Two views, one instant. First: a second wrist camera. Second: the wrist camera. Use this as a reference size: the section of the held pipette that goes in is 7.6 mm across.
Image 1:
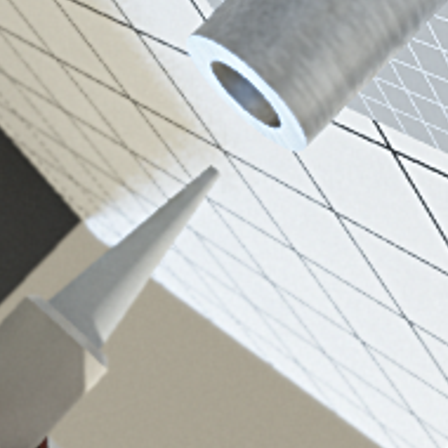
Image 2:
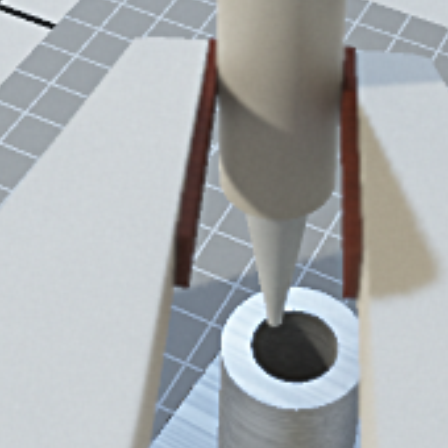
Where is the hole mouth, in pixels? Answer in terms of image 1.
(245, 94)

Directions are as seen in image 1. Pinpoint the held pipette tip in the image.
(215, 170)

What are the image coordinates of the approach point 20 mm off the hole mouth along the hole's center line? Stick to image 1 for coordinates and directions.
(114, 230)

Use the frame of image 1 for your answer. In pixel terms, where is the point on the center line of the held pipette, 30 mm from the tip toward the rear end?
(22, 380)

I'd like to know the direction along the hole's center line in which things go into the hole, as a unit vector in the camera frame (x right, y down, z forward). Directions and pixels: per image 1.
[0.69, -0.72, -0.03]

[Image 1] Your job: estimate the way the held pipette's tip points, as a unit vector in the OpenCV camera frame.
[0.67, -0.74, -0.05]

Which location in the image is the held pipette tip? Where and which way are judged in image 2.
(274, 320)

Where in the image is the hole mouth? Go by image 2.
(294, 345)

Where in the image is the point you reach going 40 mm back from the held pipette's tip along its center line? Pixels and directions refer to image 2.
(280, 51)

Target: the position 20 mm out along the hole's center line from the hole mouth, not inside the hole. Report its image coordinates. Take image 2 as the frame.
(304, 233)

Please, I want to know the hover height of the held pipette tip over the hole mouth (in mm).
8.4 mm

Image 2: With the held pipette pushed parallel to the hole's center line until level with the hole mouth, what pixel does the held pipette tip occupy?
(271, 365)

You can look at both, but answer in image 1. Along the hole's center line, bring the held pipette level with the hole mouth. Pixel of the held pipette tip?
(271, 112)

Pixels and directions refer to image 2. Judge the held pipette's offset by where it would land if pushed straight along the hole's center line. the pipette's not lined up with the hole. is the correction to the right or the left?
to the right

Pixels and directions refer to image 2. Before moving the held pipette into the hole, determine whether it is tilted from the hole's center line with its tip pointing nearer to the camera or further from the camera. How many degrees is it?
Nearer, 0.8 degrees

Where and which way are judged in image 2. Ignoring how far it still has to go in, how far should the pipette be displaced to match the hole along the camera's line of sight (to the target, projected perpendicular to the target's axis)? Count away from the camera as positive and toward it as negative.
+3.0 mm

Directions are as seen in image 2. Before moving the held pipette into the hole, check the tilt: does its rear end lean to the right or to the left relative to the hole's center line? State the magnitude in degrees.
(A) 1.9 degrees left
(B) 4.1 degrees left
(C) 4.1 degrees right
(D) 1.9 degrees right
A

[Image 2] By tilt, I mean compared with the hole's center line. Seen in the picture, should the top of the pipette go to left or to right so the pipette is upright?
right
